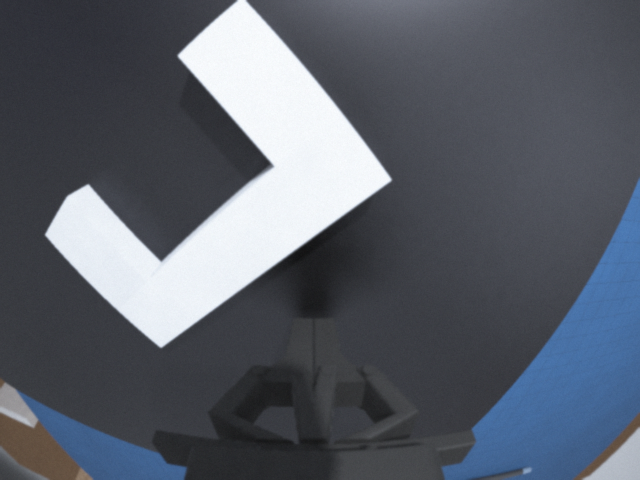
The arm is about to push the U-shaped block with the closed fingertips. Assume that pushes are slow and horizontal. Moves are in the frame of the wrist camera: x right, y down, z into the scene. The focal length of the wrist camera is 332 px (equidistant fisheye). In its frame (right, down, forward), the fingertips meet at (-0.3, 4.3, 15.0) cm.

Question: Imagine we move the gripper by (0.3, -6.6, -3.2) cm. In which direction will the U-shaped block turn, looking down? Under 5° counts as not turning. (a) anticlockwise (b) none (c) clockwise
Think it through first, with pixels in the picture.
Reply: The push goes from (313, 331) to (320, 173).
In the picture, it goes mostly up.
The center of mass is at (201, 216).
The push's line passes right of the center of mass.
Pushing up, right of the center of mass, turns it counterclockwise.
Answer: a
